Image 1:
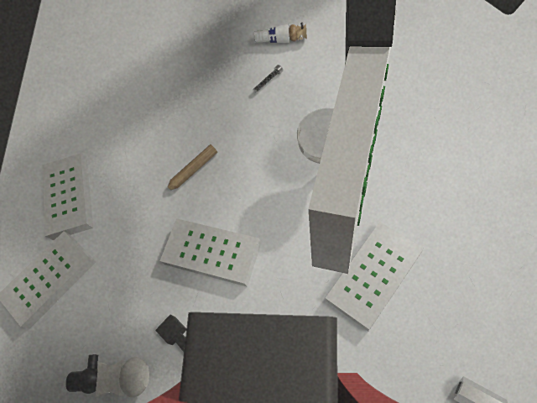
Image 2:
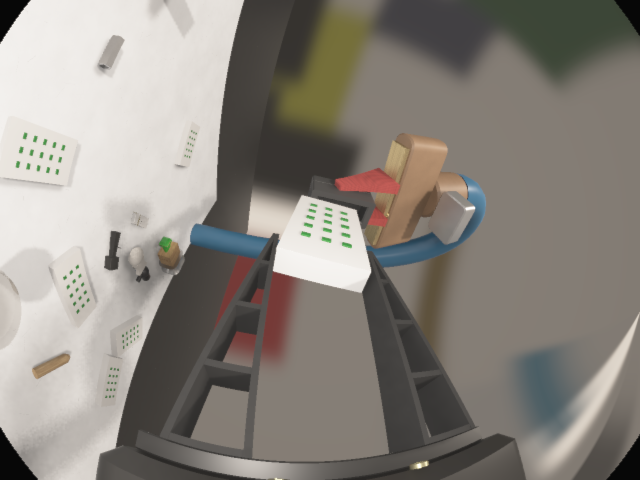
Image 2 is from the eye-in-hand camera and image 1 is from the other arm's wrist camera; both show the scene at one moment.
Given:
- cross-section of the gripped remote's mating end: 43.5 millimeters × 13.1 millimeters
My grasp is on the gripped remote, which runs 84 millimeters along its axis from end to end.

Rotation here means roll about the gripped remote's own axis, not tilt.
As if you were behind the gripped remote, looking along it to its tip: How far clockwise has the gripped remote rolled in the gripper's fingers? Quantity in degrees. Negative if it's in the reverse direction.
+0.8
